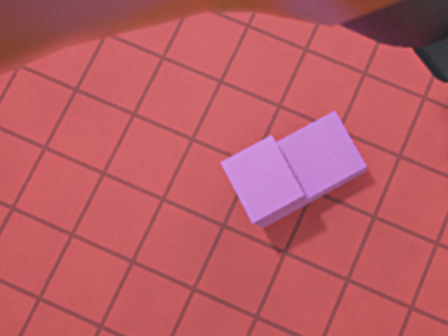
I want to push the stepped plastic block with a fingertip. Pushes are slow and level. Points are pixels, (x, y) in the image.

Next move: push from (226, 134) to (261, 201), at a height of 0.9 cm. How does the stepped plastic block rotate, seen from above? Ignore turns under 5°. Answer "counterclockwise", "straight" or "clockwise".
counterclockwise

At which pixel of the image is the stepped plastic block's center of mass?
(288, 173)

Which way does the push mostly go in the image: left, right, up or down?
down
